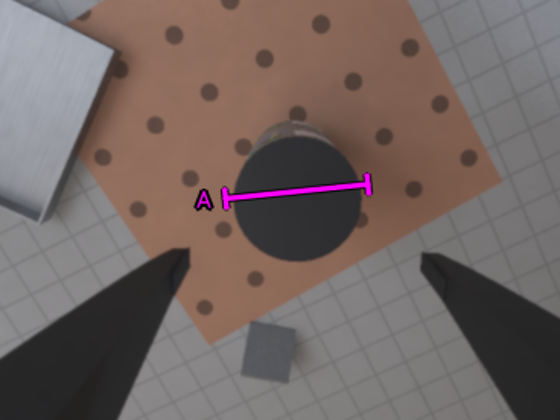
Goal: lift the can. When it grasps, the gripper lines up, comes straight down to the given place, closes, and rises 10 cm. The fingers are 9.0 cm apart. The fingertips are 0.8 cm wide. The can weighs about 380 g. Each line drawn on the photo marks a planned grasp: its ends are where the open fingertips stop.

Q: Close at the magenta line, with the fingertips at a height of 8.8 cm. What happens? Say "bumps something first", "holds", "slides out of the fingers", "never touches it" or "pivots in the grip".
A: holds
